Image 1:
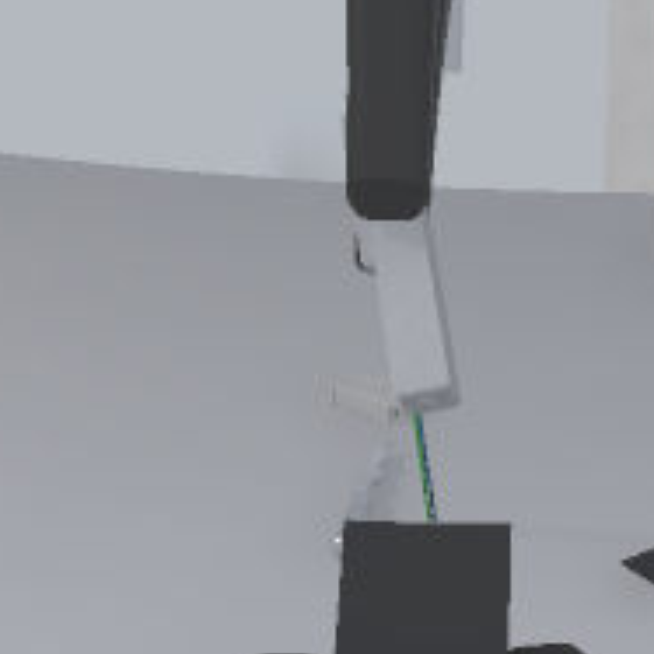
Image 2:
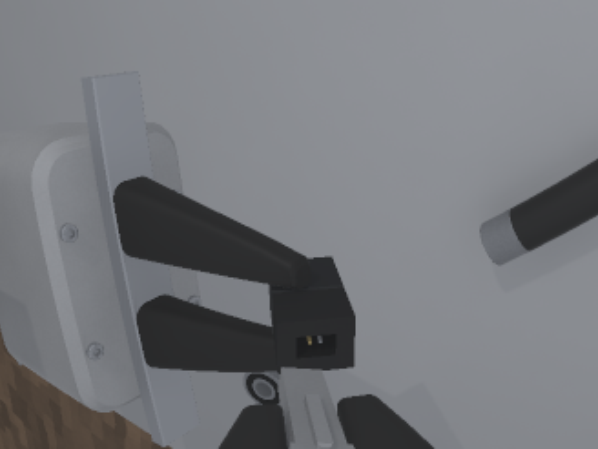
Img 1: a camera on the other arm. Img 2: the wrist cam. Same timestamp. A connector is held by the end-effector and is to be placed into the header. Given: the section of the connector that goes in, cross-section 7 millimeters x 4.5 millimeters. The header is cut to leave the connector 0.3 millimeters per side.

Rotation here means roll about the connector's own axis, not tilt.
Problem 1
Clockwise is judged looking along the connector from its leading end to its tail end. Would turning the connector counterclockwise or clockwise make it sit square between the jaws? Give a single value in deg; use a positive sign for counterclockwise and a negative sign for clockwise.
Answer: -10
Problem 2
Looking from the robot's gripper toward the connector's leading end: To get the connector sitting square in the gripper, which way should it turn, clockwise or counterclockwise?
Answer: Counterclockwise
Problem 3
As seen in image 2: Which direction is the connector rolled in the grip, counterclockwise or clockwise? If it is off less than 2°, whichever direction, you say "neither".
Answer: Clockwise
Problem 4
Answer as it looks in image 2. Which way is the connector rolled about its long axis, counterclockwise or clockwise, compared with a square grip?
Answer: Clockwise
